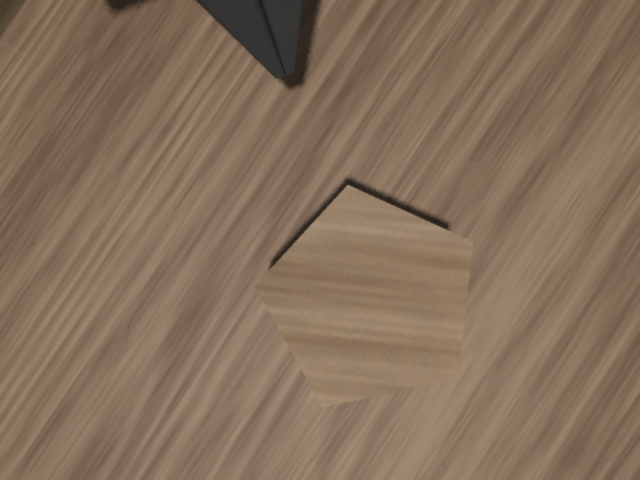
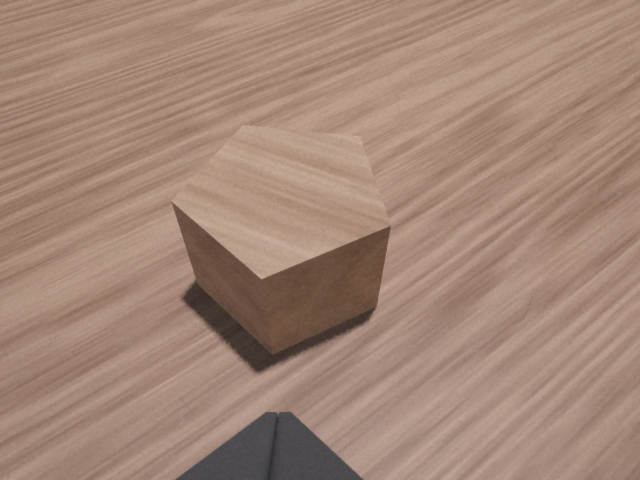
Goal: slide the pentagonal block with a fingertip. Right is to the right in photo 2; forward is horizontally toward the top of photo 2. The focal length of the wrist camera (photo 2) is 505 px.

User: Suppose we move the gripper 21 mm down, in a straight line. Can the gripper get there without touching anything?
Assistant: Yes.

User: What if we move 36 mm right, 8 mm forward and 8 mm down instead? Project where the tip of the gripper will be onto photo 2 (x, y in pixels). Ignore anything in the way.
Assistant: (437, 417)

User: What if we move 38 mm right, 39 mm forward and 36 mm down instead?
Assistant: (413, 351)

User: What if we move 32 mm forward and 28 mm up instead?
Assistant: (279, 241)

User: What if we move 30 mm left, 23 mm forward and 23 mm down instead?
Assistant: (179, 384)

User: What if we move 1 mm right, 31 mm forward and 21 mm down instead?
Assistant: (294, 353)

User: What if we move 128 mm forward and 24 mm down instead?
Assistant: (298, 139)
